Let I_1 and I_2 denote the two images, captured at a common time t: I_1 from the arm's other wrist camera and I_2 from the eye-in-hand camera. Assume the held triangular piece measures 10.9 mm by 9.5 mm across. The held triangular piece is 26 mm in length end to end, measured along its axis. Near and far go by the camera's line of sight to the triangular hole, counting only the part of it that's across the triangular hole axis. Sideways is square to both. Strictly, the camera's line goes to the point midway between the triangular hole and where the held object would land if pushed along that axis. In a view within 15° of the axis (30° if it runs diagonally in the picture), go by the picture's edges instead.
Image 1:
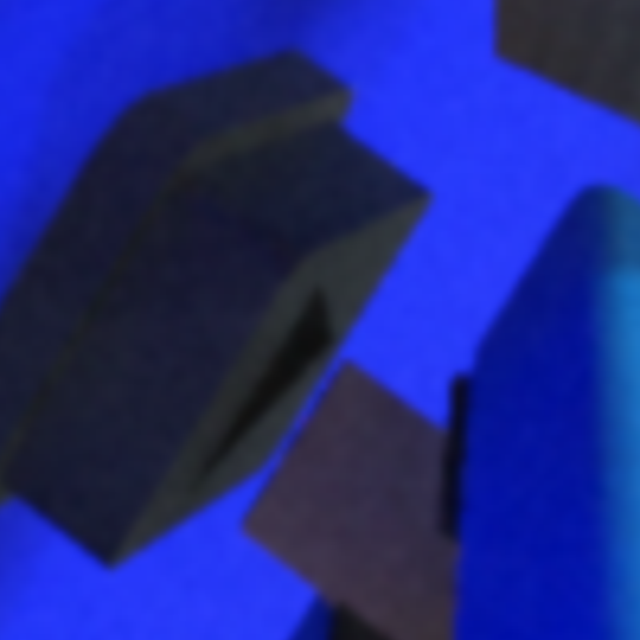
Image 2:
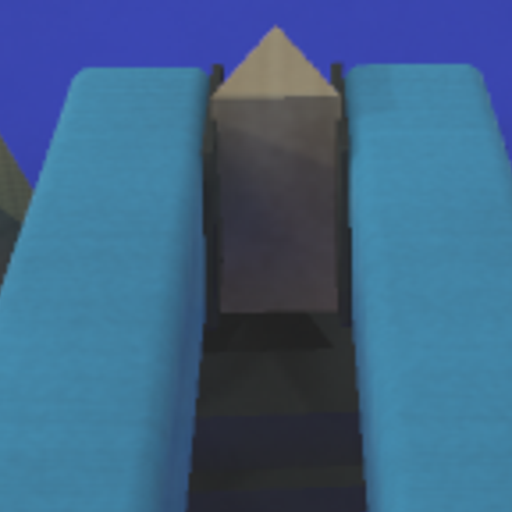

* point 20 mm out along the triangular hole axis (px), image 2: [256, 154]
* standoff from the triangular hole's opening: 2.6 mm
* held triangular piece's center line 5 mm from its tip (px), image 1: [387, 486]
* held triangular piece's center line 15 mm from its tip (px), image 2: [277, 165]
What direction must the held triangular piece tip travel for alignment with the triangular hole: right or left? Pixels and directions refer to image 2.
left
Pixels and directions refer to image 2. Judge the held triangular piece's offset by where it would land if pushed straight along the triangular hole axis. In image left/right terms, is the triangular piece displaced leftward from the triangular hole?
No
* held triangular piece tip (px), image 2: [280, 286]
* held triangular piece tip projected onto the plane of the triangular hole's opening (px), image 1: [271, 397]
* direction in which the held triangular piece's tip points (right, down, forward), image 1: [-0.81, -0.54, 0.25]
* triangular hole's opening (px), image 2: [260, 316]
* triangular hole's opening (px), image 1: [282, 373]
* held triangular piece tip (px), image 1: [310, 427]
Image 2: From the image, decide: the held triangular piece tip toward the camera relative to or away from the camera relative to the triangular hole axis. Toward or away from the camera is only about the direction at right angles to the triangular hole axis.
away
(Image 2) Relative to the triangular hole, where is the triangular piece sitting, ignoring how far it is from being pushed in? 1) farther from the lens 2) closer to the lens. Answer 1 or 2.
1
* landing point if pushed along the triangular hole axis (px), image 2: [280, 306]
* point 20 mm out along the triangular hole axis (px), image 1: [597, 612]
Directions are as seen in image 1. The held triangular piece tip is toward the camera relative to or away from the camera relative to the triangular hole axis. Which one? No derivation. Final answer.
away
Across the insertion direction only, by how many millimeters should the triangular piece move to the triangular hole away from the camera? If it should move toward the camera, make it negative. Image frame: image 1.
-1.8 mm
